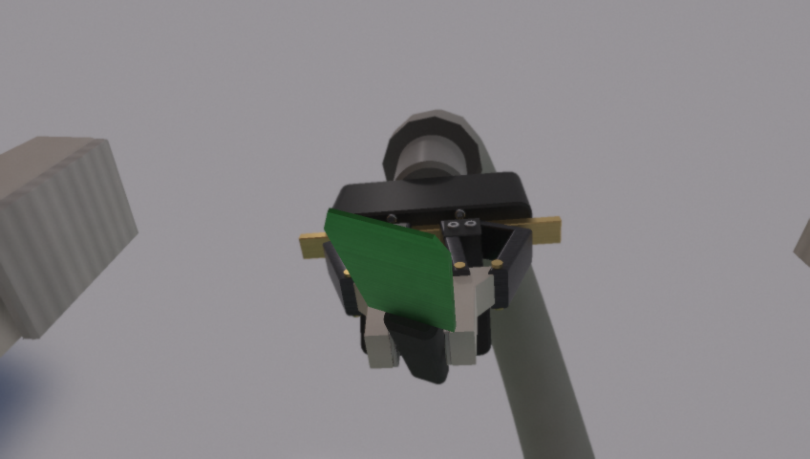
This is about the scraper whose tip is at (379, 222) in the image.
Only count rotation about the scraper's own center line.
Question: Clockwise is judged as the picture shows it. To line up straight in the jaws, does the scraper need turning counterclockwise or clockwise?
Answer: Counterclockwise
